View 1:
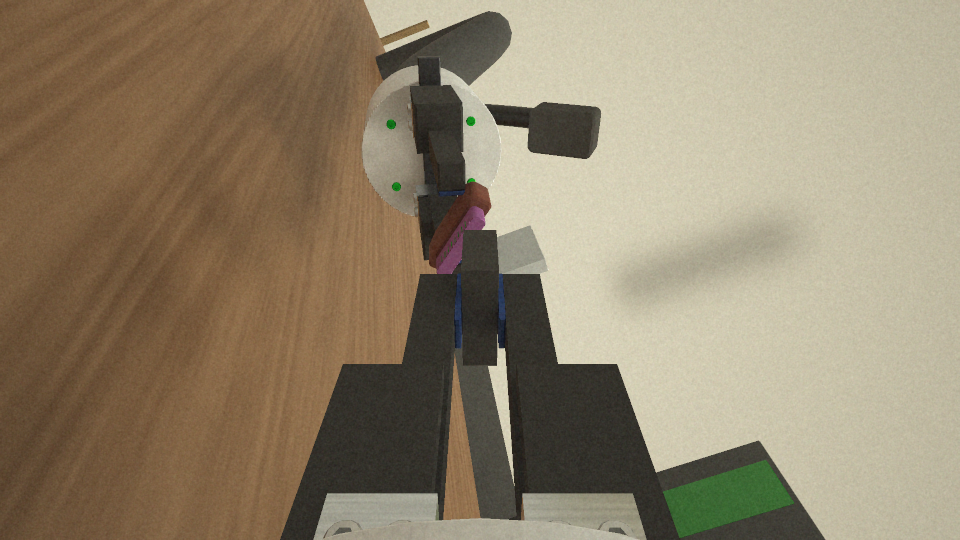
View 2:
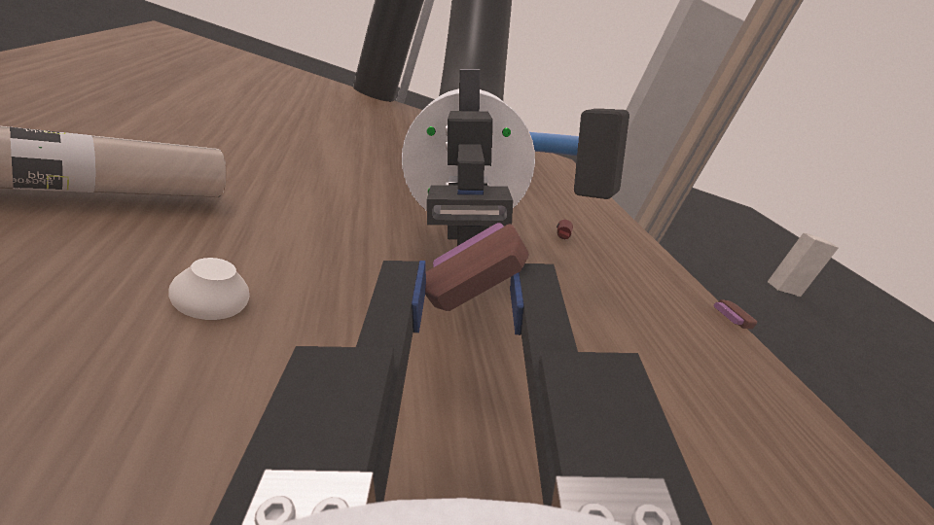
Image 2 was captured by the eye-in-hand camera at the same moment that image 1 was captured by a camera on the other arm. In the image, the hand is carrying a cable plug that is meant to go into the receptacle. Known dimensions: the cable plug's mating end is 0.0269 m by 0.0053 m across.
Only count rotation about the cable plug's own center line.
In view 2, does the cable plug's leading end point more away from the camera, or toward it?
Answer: away
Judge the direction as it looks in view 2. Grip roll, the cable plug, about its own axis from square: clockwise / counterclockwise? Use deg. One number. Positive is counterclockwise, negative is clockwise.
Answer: 31
